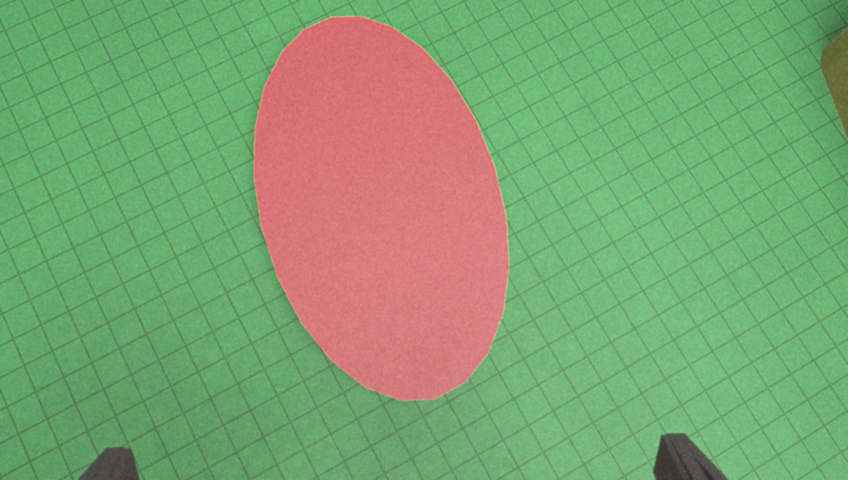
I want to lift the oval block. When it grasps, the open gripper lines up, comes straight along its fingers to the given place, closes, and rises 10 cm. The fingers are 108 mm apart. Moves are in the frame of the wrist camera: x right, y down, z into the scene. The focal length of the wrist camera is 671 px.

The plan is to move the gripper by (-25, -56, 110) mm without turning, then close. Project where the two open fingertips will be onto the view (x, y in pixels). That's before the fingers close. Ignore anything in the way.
(195, 214) and (487, 211)

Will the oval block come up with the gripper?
No
